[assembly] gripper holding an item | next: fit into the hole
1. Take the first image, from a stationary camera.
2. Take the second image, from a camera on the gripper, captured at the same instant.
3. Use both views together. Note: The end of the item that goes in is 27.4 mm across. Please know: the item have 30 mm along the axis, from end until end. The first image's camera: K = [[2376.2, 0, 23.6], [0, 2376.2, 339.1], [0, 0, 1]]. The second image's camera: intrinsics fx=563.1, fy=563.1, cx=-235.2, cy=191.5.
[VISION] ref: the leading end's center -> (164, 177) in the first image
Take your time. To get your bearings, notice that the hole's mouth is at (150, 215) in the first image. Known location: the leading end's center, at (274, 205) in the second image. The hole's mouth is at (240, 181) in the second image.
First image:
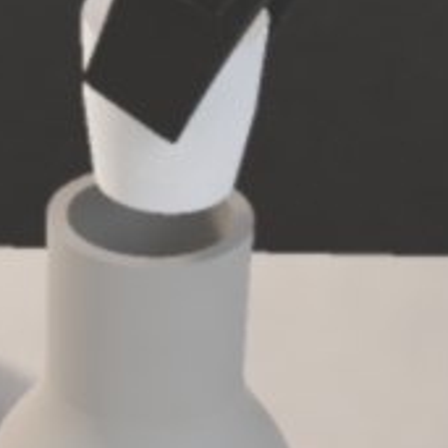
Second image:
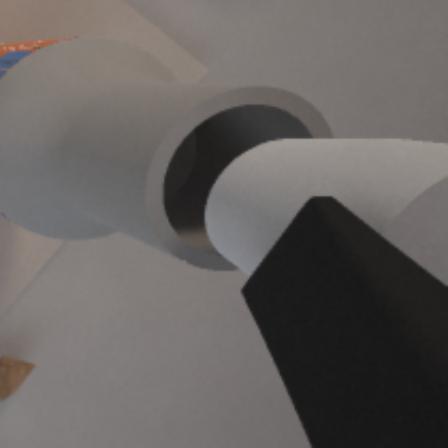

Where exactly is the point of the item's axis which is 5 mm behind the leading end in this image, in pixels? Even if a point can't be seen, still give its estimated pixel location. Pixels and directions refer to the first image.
(166, 150)
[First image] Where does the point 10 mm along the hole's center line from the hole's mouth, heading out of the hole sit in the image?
(152, 161)
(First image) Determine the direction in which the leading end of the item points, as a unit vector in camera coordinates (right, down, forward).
[-0.03, 0.83, 0.56]
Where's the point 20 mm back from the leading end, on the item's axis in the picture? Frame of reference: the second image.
(402, 246)
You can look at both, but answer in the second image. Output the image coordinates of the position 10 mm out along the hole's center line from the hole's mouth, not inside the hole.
(290, 194)
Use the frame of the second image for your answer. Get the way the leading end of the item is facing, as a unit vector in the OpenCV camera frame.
[0.02, -0.25, 0.97]
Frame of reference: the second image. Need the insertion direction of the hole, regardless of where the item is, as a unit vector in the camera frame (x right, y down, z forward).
[0.00, -0.22, 0.98]
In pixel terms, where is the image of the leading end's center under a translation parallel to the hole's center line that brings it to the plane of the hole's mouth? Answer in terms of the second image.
(236, 194)
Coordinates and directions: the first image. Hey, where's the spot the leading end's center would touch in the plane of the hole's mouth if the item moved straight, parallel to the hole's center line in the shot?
(162, 219)
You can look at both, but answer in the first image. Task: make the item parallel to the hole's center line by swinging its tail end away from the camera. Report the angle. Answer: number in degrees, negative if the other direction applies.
+2
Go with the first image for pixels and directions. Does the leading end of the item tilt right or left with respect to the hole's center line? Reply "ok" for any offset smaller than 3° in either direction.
ok
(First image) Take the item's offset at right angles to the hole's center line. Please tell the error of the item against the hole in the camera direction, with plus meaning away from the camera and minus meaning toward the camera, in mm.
-1.3 mm
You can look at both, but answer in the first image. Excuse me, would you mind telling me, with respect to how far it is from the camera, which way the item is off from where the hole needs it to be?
Too near the camera
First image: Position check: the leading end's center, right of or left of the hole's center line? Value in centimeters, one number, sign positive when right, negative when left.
+0.20
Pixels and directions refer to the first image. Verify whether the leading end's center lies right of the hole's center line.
yes
